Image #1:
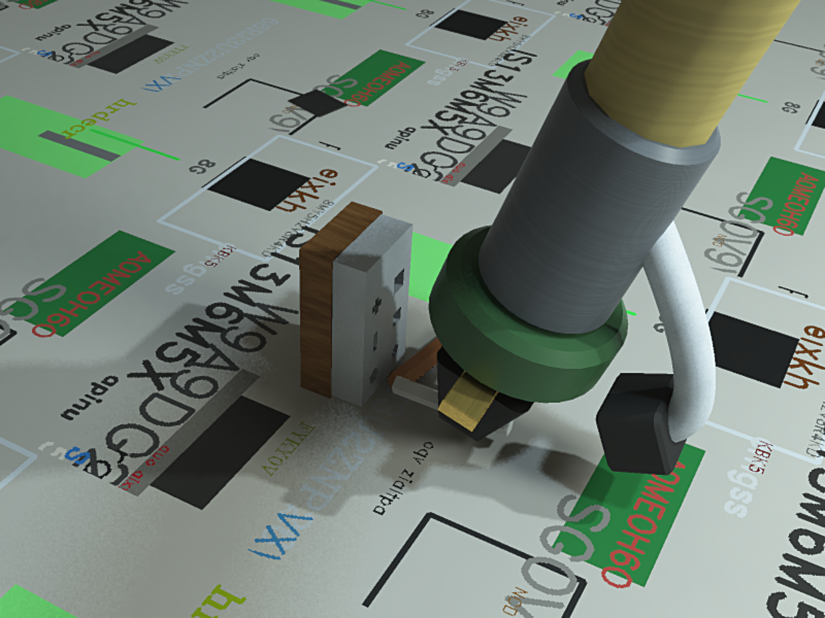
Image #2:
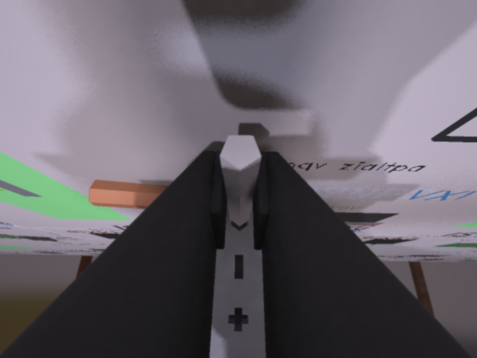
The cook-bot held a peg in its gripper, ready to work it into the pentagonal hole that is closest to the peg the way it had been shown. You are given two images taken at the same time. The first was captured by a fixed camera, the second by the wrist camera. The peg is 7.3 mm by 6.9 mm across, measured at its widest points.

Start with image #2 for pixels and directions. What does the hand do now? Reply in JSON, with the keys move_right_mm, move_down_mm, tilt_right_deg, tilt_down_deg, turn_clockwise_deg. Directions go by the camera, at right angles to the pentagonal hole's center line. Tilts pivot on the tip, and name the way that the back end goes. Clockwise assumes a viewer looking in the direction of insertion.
{"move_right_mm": 0.0, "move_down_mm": 0.0, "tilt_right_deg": 0, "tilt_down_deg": 0, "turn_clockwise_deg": 0}
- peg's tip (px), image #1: (395, 383)
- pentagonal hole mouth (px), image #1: (373, 375)
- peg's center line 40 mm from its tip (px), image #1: (487, 418)
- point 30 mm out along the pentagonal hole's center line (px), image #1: (441, 400)
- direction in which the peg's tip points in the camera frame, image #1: [-0.89, -0.32, 0.32]
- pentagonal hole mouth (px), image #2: (239, 221)
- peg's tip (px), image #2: (239, 216)
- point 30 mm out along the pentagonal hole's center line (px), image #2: (239, 200)
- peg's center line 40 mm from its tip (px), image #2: (240, 172)
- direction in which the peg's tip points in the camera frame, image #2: [0.00, 0.39, 0.92]
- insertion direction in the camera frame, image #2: [0.00, 0.38, 0.93]
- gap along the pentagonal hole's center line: 9.9 mm
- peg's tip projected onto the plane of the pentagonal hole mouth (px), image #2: (239, 221)
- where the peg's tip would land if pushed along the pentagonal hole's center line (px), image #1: (373, 375)
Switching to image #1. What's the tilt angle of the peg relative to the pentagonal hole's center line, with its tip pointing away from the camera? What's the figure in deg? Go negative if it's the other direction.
0
